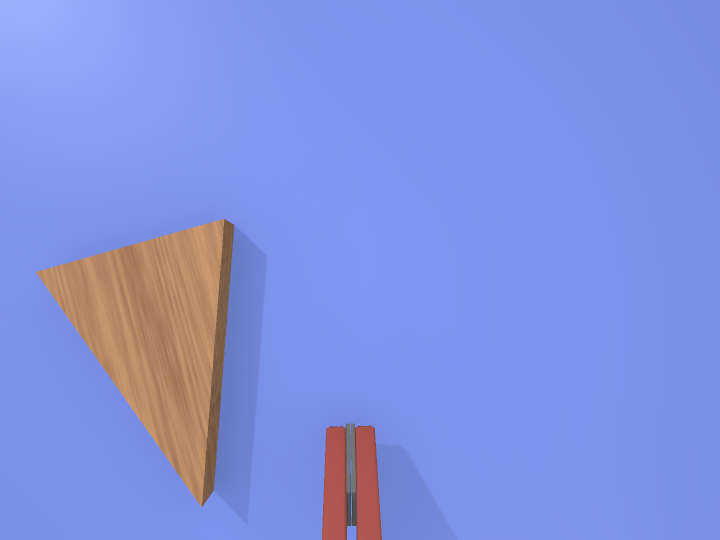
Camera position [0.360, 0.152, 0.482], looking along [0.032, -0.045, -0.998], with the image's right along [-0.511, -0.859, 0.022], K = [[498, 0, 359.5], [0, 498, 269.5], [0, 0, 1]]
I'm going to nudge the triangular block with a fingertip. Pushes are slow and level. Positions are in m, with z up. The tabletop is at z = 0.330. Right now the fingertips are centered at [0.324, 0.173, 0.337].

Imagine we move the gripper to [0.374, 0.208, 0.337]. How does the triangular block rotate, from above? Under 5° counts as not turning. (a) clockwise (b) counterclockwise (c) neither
a

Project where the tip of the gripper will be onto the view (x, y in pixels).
[157, 351]
